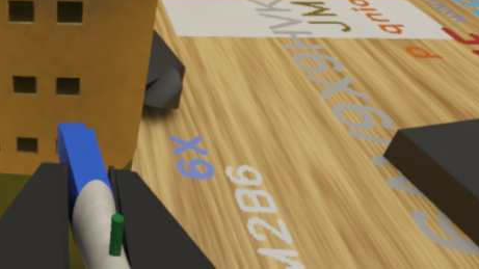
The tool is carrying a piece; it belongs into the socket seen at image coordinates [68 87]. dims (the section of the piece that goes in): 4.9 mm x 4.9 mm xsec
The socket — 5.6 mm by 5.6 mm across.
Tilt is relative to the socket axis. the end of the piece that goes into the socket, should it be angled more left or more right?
right

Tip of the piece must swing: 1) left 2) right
2

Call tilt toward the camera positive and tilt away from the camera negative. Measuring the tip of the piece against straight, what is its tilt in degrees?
-20°

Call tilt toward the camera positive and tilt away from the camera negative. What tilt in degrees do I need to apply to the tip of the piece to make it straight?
+20°

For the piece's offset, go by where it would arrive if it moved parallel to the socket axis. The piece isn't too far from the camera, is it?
No, it isn't.

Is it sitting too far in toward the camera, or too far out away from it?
Too far in toward the camera

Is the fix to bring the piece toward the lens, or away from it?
Away from the lens, 9.1 mm.
